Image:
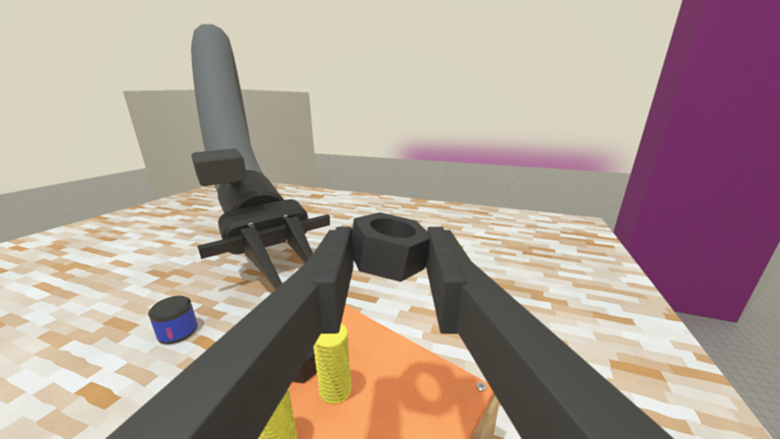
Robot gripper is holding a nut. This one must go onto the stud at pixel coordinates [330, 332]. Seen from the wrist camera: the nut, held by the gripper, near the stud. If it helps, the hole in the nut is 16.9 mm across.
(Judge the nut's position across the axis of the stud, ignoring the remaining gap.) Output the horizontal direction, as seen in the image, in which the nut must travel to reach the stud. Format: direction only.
left

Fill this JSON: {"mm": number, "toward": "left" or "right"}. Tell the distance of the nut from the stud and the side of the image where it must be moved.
{"mm": 24.3, "toward": "left"}

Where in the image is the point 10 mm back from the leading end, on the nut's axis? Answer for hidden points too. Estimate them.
(391, 236)

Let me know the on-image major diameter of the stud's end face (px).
33 px

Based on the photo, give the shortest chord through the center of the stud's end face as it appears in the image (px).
22 px

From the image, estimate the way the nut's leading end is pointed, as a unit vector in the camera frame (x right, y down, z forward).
[-0.18, 0.91, 0.36]

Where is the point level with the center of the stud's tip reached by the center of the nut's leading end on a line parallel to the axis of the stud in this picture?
(386, 347)

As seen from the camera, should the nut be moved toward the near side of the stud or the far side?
far

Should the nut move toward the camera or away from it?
away

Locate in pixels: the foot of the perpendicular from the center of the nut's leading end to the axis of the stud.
(322, 249)

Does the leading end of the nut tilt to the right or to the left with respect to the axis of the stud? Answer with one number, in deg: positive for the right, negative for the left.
-11

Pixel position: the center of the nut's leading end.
(386, 260)
